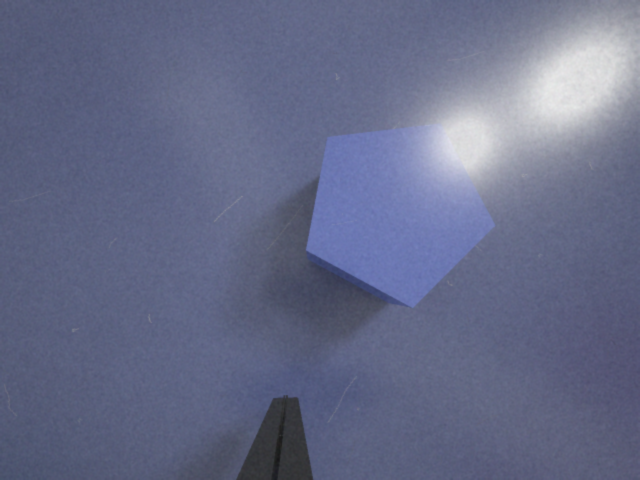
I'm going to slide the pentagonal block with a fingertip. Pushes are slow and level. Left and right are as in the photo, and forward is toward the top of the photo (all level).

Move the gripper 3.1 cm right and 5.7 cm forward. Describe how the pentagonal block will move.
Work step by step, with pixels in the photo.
The push goes from [286, 408] to [372, 245].
In the photo, it goes mostly up.
The center of mass is at [385, 217].
The push's line passes through the center of mass.
Pushing up, through the center of mass, slides it with almost no turn.
Answer: It slides along with almost no turn.
